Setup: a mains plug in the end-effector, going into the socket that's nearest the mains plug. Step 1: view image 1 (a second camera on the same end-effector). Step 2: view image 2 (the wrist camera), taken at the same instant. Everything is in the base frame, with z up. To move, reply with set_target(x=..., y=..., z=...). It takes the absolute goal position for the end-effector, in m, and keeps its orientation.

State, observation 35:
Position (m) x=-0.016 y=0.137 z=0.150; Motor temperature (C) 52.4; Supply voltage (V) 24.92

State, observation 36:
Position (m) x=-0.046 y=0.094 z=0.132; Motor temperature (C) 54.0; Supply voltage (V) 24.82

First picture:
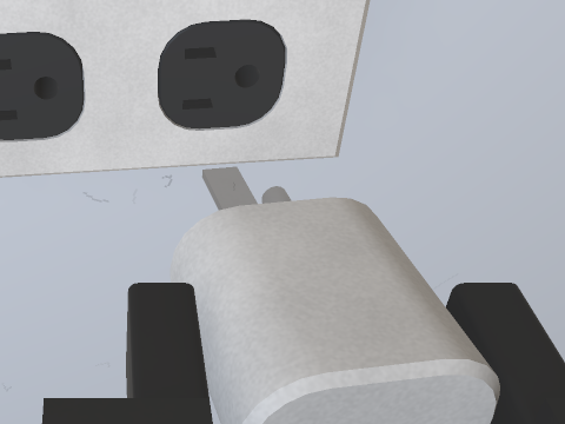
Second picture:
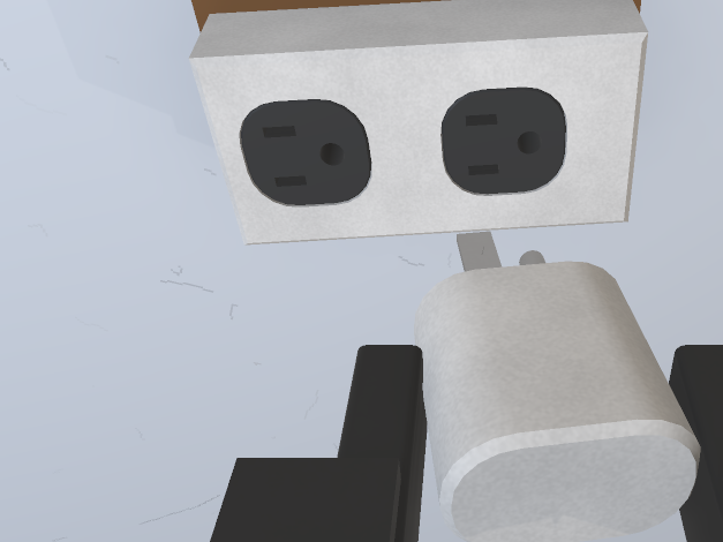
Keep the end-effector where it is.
set_target(x=-0.046, y=0.094, z=0.132)

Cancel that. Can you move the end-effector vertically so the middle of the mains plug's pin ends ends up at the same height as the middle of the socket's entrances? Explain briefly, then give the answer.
Now at x=-0.046 y=0.094 z=0.132
Move by x=0.000 y=0.000 z=-0.050
x: -0.046 + 0.000 = -0.046
y: 0.094 + 0.000 = 0.094
z: 0.132 - 0.050 = 0.082
So: set_target(x=-0.046, y=0.094, z=0.082)

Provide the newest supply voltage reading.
24.82 V
